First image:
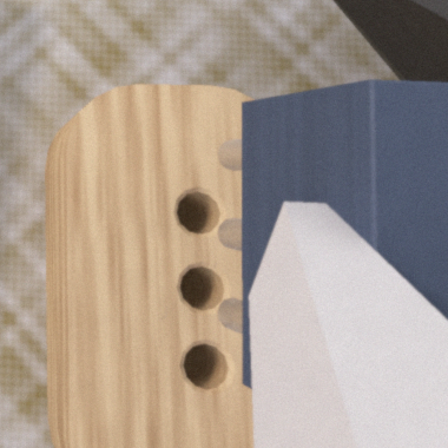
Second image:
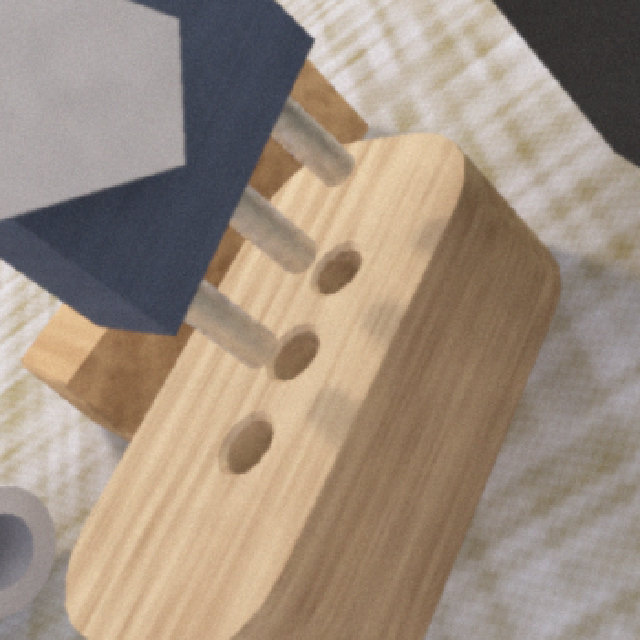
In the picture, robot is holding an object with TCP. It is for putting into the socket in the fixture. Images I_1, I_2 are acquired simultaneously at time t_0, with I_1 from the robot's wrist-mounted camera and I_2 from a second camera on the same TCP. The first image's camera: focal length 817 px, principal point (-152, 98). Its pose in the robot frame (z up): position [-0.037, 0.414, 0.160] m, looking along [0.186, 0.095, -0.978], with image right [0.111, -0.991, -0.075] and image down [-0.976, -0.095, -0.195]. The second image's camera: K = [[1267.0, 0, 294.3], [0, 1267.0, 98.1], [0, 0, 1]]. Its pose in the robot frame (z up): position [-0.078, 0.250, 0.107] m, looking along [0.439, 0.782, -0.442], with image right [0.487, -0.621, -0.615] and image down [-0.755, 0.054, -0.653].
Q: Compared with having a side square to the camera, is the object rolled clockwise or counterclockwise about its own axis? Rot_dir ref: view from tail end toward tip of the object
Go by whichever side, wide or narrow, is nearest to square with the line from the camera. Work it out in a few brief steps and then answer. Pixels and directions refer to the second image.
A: Across its tip, its midline runs from (253, 367) to (345, 155)
Square to the camera, that would run from (222, 352) to (378, 163)
So it's rolled about 25° counterclockwise
Final answer: Counterclockwise
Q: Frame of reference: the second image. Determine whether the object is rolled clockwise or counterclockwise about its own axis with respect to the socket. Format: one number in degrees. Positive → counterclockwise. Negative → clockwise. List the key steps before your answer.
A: Across its tip, its midline runs from (253, 367) to (345, 155)
Matched to the socket, that would run from (253, 367) to (344, 155)
So it's rolled about 1° clockwise
Final answer: -1
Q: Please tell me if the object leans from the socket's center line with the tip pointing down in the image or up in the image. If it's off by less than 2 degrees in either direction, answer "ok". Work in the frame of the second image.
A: Up
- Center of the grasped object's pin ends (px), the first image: (232, 233)
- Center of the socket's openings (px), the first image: (203, 288)
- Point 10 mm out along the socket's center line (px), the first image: (227, 290)
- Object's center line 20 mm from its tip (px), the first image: (305, 245)
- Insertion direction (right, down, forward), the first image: [0.07, 0.19, 0.98]
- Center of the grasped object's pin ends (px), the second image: (301, 257)
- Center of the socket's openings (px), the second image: (293, 352)
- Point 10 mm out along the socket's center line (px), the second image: (238, 302)
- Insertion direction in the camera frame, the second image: [0.61, 0.65, 0.44]
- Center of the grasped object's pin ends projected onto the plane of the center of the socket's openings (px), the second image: (337, 292)
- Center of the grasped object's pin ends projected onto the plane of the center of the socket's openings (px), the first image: (216, 235)
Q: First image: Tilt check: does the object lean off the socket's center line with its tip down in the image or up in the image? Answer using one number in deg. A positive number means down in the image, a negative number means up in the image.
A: -6
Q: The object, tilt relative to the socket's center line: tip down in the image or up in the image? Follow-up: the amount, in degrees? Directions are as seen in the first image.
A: 6 degrees up
